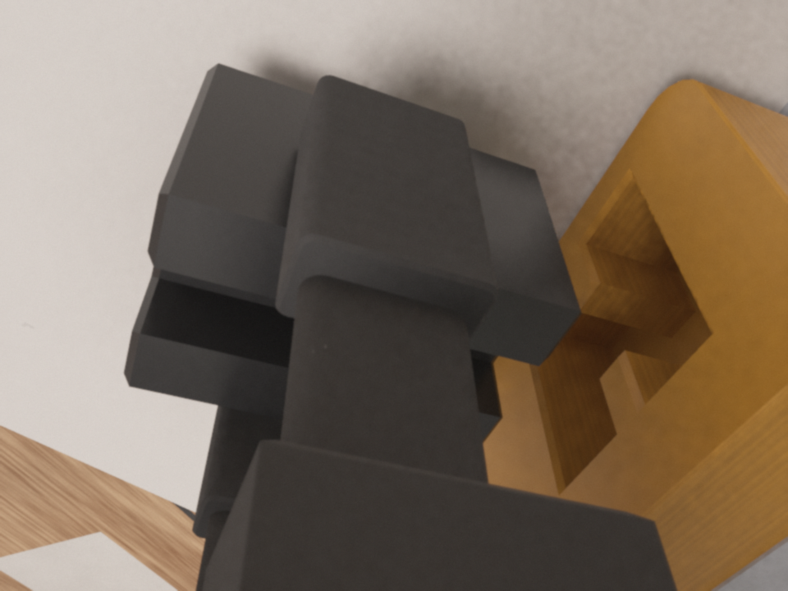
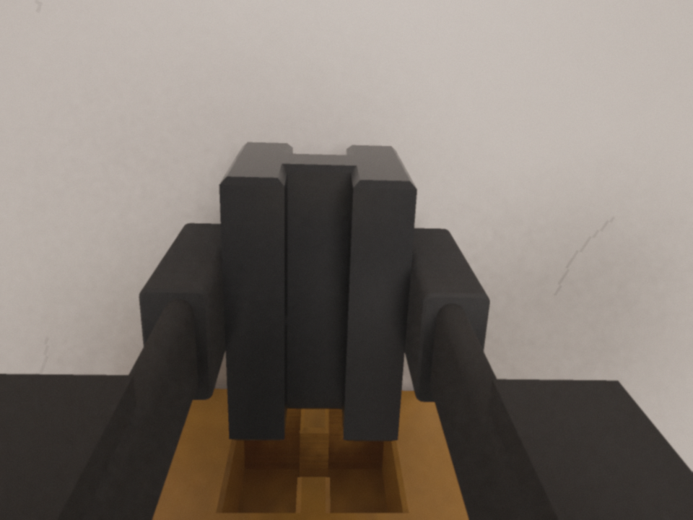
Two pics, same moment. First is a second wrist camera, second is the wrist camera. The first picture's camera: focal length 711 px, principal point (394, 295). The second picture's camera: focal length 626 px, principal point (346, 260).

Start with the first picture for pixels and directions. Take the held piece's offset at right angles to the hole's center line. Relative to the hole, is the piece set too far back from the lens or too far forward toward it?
Too far forward toward the lens, 1.6 mm.
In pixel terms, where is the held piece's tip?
(509, 313)
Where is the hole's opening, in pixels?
(595, 328)
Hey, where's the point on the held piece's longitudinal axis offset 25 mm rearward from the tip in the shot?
(359, 272)
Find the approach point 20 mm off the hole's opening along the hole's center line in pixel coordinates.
(486, 298)
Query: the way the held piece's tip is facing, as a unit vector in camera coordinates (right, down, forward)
[0.93, 0.25, 0.26]
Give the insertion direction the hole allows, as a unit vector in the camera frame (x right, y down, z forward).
[0.93, 0.25, 0.26]
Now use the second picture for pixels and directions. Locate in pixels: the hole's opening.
(314, 450)
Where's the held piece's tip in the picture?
(314, 396)
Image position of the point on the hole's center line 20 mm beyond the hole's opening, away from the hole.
(315, 377)
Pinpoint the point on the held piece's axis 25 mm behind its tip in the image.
(316, 294)
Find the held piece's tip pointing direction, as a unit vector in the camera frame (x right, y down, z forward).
[-0.03, 0.93, 0.36]
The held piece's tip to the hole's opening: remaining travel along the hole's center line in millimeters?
16.3 mm
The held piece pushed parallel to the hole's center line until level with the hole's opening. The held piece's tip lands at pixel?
(313, 456)
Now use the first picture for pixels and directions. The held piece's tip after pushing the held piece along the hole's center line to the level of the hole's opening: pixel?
(597, 337)
